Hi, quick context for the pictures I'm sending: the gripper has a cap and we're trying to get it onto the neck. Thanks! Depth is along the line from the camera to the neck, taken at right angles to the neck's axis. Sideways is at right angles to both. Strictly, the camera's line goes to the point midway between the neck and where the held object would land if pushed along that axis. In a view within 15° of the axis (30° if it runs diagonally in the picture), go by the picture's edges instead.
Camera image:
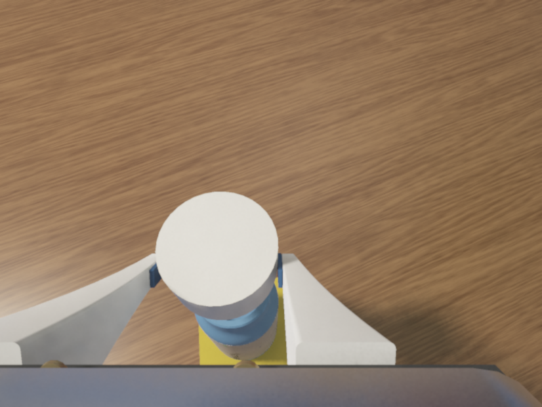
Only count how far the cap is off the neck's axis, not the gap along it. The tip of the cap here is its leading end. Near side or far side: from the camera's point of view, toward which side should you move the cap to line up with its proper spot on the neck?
Far side

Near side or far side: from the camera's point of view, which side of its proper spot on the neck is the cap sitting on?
Near side
